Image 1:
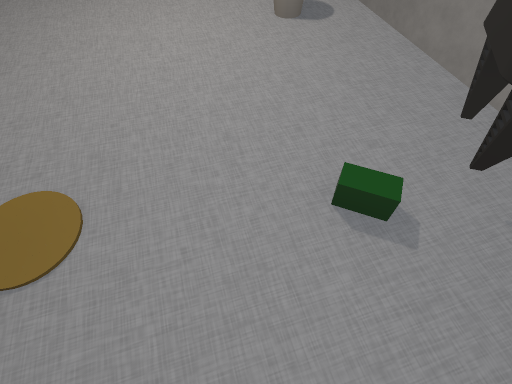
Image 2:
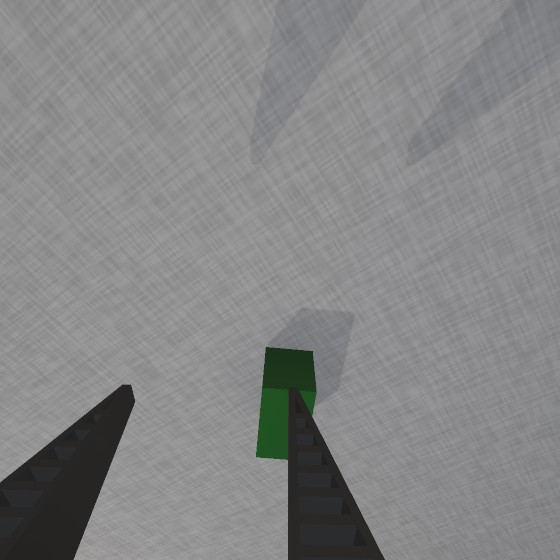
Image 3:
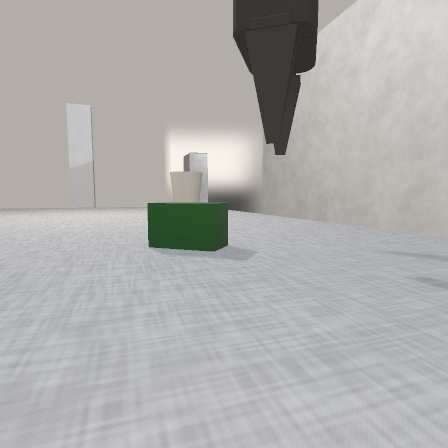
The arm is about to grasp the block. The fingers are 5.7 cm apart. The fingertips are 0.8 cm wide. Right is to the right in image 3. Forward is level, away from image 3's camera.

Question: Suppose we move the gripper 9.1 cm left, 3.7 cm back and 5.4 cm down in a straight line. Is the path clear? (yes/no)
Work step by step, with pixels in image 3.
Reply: Path of the gripper's tip: (276, 149) to (150, 223)
Height above the table: 7.5 cm to 2.0 cm
After 8.5 cm, a finger hits the block at (203, 202).
Answer: no
